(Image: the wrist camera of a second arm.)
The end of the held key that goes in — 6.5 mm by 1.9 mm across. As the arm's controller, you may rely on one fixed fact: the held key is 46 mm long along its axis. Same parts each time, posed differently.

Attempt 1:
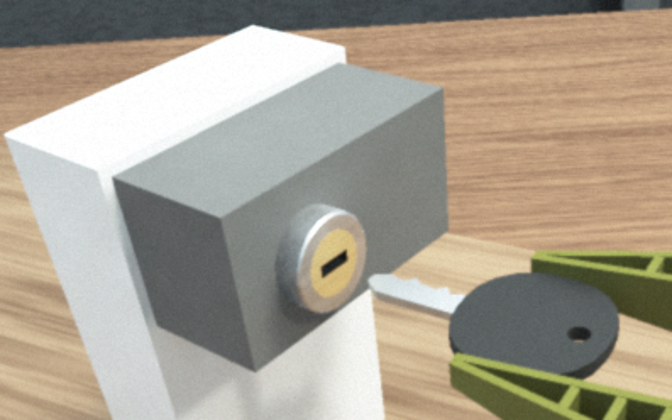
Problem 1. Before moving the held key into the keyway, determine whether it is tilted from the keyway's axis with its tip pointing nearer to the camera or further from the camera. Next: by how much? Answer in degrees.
Nearer, 5 degrees

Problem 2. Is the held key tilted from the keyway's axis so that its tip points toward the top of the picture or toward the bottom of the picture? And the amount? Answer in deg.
Down, 4 degrees

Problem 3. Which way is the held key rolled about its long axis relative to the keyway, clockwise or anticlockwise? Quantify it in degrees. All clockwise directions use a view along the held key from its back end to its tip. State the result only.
Anticlockwise, 2 degrees

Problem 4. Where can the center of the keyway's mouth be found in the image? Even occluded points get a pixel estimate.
(334, 263)

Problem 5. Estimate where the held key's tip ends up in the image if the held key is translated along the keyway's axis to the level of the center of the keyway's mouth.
(345, 271)

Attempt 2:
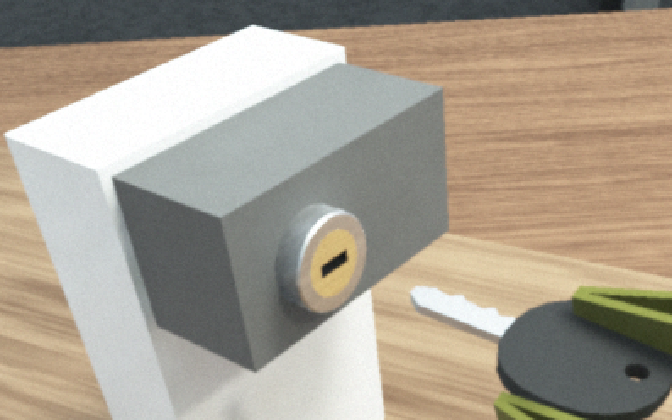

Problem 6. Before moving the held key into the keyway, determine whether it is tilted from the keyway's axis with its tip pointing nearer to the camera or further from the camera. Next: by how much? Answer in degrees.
Nearer, 7 degrees

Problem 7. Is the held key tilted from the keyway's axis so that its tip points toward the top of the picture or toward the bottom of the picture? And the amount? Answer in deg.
0 degrees

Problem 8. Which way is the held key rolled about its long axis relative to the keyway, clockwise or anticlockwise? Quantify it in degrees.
Clockwise, 1 degree

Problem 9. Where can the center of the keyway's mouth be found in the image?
(334, 263)

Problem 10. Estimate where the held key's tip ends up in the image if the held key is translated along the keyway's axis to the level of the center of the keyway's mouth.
(329, 262)

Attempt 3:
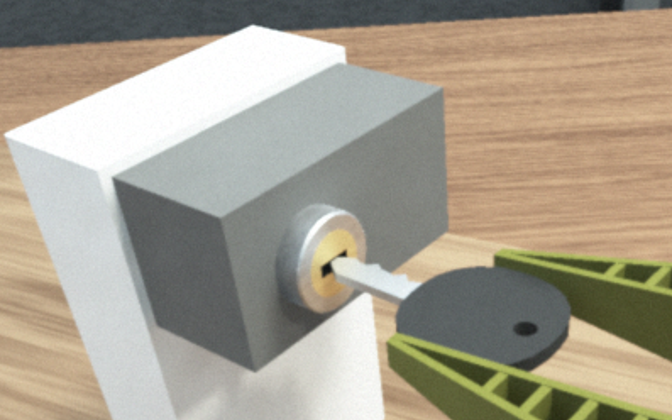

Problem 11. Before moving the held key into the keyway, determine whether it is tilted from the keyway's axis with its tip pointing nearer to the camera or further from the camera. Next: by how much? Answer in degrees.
0 degrees

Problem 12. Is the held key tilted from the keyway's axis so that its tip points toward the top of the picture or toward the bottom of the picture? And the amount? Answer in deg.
0 degrees

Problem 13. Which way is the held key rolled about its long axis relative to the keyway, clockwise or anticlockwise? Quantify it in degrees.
0 degrees

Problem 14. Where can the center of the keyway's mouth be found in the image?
(334, 263)

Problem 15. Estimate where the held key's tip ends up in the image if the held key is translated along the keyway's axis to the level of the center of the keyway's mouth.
(334, 263)

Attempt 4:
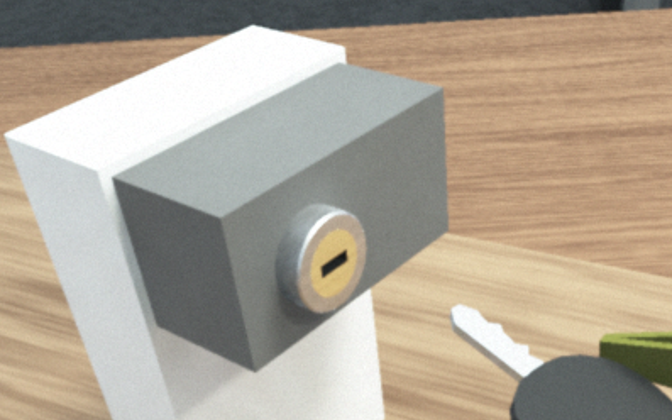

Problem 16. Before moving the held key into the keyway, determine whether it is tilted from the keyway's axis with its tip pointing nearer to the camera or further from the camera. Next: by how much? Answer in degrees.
Nearer, 2 degrees

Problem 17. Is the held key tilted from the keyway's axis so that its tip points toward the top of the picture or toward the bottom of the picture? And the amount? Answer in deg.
Up, 15 degrees

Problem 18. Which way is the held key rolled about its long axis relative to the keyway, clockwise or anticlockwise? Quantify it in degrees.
Clockwise, 5 degrees

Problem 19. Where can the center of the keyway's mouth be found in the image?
(334, 263)

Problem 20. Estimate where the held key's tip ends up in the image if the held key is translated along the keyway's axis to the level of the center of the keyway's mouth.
(344, 269)

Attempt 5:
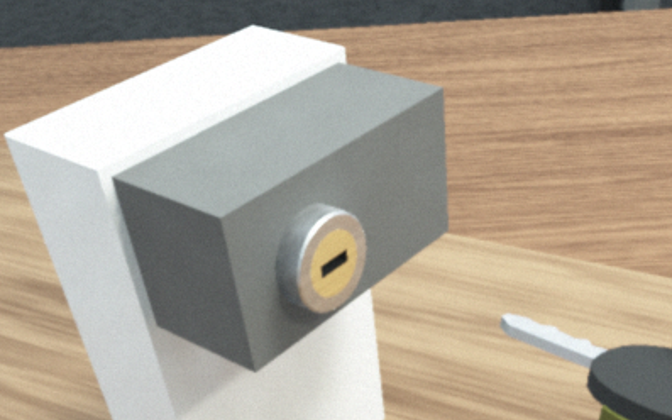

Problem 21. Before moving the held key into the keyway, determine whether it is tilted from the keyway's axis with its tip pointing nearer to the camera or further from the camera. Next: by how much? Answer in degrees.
Further, 1 degree

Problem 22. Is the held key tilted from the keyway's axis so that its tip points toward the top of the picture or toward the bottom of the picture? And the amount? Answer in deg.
Up, 1 degree

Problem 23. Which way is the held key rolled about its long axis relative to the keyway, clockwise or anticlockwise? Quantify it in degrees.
Clockwise, 18 degrees

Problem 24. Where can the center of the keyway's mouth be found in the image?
(334, 263)

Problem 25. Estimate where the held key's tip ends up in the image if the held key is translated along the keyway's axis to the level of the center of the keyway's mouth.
(340, 259)

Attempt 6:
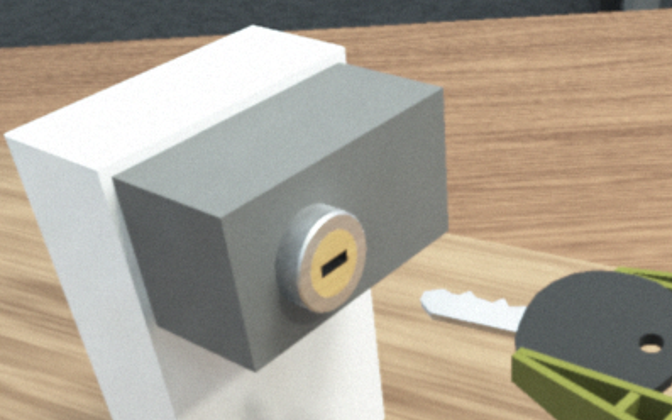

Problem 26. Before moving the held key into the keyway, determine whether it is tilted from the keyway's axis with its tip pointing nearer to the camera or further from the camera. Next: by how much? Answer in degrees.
Nearer, 9 degrees

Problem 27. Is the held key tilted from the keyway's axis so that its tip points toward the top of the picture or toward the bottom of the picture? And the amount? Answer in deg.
Down, 8 degrees

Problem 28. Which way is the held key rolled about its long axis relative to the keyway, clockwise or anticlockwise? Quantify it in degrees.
Anticlockwise, 14 degrees

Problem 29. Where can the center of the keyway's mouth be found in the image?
(334, 263)

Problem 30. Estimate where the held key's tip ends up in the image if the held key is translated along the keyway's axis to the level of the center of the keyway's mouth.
(346, 270)

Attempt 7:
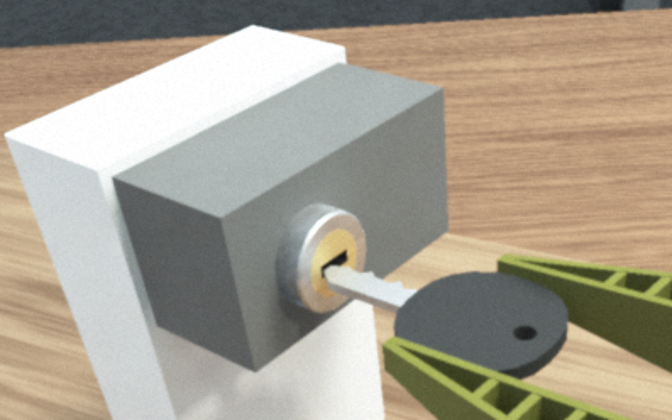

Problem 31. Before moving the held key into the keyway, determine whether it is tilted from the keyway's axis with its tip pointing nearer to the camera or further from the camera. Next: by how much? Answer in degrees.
Nearer, 2 degrees

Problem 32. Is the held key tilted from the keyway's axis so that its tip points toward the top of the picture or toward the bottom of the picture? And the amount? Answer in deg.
Down, 2 degrees

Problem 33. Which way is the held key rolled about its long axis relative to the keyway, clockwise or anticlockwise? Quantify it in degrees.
0 degrees

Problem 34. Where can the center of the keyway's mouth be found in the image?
(334, 263)

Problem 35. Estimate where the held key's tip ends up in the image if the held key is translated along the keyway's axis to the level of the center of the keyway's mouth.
(326, 272)

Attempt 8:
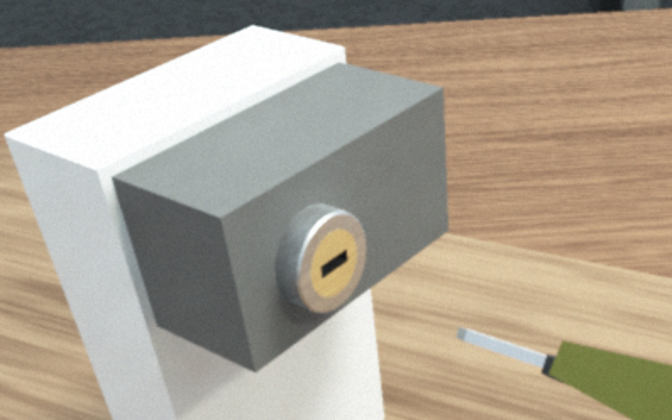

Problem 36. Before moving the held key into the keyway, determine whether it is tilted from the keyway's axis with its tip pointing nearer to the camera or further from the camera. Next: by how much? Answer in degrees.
Further, 2 degrees

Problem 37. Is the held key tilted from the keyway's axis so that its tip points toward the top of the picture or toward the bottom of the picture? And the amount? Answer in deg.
Down, 2 degrees

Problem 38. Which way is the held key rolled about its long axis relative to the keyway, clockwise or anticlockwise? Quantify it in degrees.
Clockwise, 37 degrees

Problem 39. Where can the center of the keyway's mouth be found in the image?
(334, 263)

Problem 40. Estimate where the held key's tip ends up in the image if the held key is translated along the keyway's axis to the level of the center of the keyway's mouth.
(337, 284)
